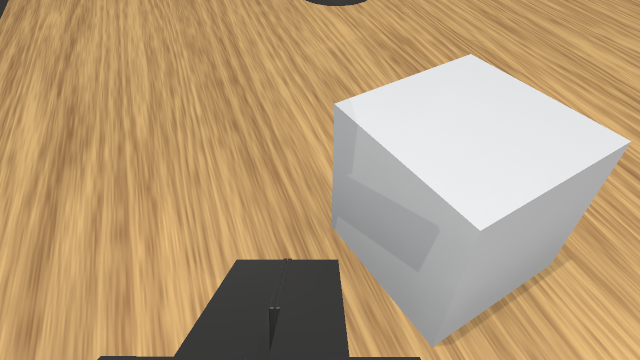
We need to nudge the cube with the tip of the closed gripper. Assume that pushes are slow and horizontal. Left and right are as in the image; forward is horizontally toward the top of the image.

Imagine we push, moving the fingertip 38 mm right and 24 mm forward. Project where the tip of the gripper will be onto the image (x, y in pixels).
(406, 231)

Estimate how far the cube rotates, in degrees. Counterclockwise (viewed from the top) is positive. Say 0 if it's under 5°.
0

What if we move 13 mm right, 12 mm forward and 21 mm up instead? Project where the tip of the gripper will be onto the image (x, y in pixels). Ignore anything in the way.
(334, 216)

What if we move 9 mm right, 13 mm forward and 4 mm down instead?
(320, 266)
